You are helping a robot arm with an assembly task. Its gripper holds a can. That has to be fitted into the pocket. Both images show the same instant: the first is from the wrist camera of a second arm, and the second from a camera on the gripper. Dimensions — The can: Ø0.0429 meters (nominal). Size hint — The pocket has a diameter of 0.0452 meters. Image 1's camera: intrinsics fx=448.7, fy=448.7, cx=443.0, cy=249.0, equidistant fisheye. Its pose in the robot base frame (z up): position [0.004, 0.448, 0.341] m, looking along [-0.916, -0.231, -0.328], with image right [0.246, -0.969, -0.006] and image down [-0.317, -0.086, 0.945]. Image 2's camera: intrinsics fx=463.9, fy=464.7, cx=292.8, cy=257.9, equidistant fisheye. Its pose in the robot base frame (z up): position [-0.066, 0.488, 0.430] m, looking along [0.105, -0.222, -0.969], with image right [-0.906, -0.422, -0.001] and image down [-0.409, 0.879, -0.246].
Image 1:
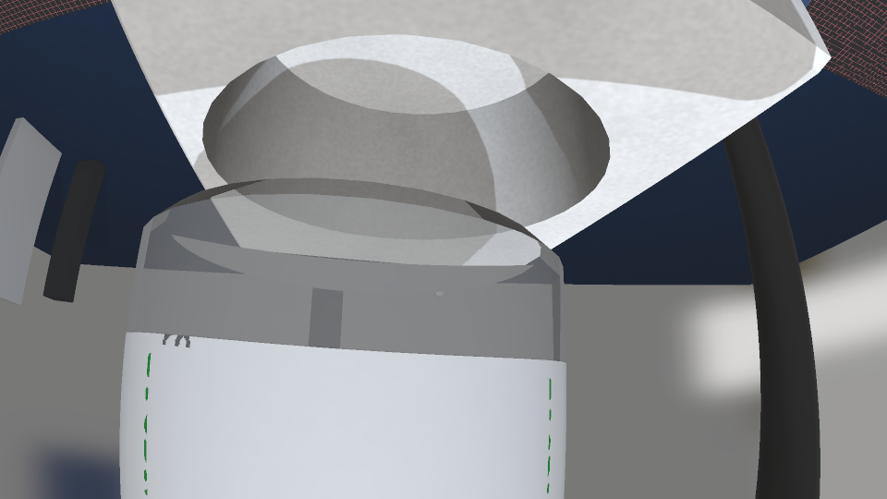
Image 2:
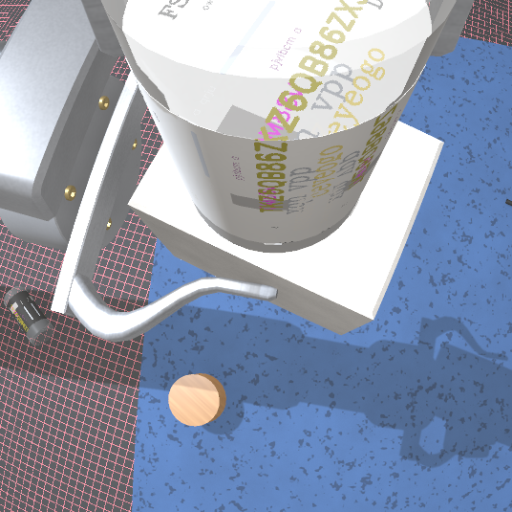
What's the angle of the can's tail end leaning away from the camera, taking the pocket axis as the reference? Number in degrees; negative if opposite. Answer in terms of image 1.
1

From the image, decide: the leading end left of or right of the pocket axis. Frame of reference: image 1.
left

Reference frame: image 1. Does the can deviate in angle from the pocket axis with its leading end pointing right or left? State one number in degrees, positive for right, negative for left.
0
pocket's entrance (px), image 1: [404, 176]
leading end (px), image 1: [351, 257]
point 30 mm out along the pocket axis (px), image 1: [392, 456]
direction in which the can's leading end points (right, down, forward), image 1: [0.02, -0.96, 0.28]
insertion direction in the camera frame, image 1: [0.02, -0.96, 0.29]
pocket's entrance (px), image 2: [281, 168]
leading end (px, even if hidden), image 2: [274, 170]
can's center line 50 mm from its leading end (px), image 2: [276, 38]
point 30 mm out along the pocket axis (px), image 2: [282, 110]
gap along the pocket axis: 9.7 mm
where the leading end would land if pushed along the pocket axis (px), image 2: [275, 184]
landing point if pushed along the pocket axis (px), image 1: [359, 174]
